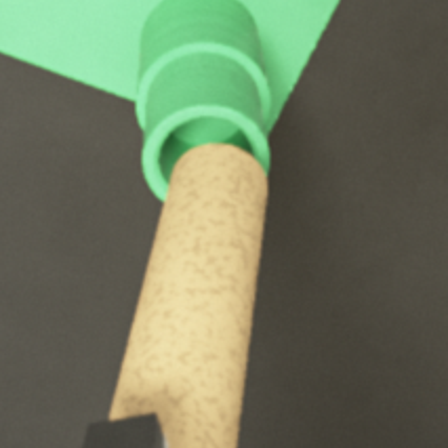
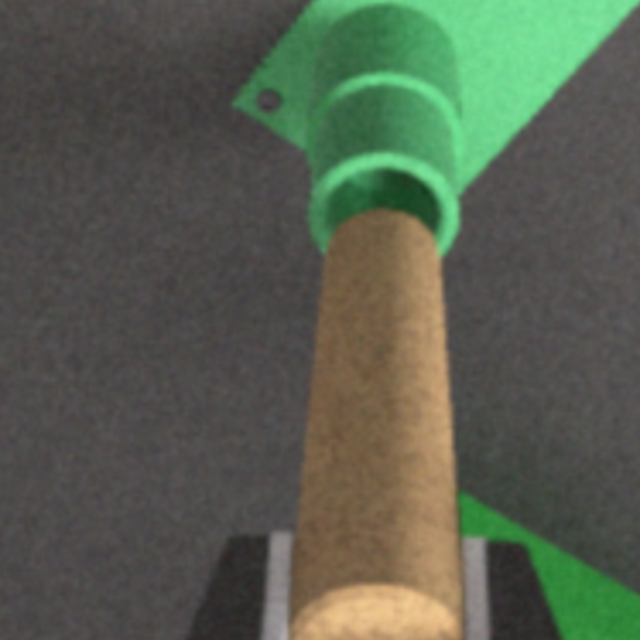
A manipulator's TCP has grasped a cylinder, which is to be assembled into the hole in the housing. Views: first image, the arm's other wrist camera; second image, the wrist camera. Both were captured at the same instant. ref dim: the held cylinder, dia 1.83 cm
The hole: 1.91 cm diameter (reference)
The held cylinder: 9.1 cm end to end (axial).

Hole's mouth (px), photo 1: (206, 163)
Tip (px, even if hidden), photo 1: (219, 182)
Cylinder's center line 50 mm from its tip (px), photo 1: (185, 362)
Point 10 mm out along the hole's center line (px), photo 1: (207, 190)
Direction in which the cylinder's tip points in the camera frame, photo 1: [0.13, -0.58, 0.80]
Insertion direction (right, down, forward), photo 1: [-0.01, -0.56, 0.83]
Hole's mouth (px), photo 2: (383, 219)
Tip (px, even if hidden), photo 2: (382, 258)
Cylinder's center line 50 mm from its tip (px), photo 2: (379, 434)
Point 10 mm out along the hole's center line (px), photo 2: (382, 253)
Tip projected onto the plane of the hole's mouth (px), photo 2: (382, 230)
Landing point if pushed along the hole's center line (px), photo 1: (217, 161)

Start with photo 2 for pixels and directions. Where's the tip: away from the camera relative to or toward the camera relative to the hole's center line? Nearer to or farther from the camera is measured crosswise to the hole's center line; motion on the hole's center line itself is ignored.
Away

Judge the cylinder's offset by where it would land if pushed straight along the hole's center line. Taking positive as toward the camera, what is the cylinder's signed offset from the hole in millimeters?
-2.3 mm

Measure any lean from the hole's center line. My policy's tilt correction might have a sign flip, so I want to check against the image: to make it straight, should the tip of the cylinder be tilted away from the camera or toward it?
The tip should be tilted toward the camera.

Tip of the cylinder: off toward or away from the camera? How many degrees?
Away, 8°
